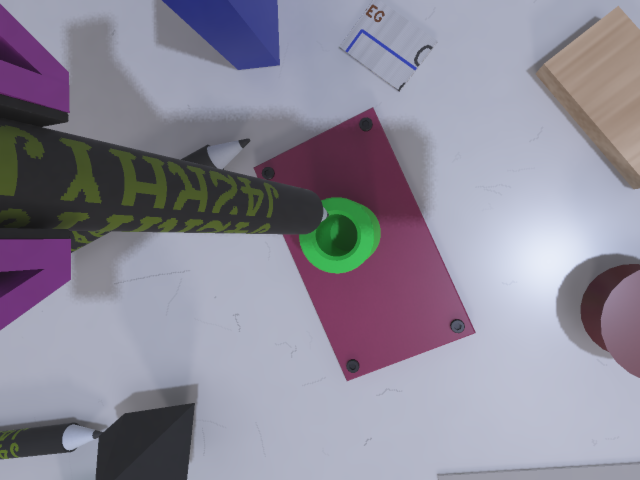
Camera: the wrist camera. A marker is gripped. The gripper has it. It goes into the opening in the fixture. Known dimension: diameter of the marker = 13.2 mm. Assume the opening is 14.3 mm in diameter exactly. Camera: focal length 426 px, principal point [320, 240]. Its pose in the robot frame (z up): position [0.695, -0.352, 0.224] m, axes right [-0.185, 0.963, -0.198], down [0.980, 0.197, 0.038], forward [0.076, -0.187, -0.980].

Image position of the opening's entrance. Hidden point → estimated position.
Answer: [335, 235]

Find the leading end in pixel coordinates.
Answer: [327, 214]

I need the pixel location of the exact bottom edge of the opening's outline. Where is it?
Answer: [335, 256]

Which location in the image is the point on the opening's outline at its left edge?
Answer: [314, 235]

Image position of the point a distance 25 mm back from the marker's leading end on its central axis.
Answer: [290, 210]

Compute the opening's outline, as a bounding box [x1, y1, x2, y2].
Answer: [314, 214, 357, 256]

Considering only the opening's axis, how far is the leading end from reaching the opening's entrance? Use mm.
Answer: Hard to tell when looking along the axis: about 0 to 5 mm. A look from the side would help.

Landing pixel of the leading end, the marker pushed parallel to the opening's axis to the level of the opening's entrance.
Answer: [328, 215]

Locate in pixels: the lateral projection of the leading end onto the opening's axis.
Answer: [334, 235]

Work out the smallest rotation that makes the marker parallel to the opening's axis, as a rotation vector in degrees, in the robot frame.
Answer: [-13, -1, 0]

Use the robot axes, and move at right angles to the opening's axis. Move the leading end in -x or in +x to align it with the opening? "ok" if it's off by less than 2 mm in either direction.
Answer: +x

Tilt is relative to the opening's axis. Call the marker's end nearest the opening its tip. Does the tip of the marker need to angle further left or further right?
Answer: Further left

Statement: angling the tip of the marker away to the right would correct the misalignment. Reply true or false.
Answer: false

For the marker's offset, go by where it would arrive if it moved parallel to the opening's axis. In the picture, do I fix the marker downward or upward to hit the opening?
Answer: Fix it downward in the picture.

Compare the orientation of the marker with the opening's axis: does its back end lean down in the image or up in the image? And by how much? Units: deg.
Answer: 2° up

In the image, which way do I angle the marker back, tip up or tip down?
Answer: Tip up

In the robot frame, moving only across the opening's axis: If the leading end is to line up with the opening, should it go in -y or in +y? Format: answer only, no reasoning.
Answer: +y

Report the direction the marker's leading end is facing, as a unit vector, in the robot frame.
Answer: [-0.01, 0.23, -0.97]

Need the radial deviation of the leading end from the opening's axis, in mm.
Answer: 7.2

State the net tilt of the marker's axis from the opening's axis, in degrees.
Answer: 13
